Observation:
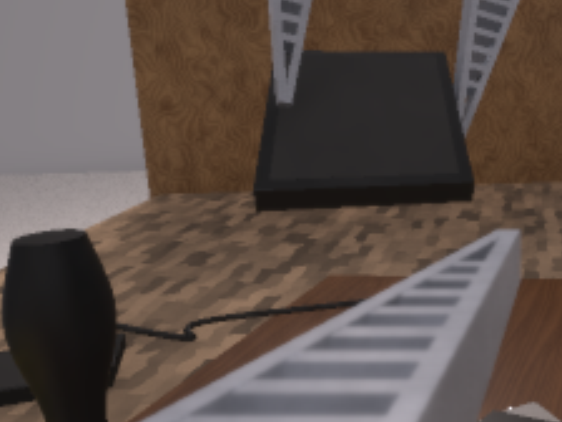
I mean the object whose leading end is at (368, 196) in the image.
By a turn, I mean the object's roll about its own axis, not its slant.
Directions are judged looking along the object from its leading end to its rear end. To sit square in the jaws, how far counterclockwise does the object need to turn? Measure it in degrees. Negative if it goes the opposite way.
-16
